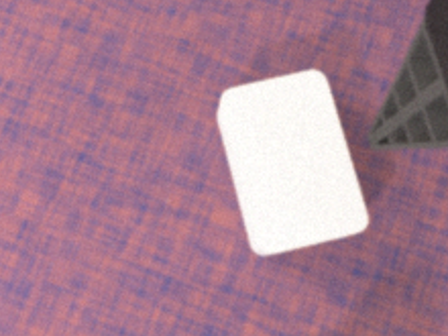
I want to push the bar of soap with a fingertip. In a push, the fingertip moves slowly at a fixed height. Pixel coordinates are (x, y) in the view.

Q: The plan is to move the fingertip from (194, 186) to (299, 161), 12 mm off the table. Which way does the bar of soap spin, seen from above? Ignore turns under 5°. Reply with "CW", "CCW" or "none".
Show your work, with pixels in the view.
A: In the view, it goes mostly right.
The center of mass is at (288, 164).
The push's line passes through the center of mass.
Pushing right, through the center of mass, slides it with almost no turn.
Answer: none
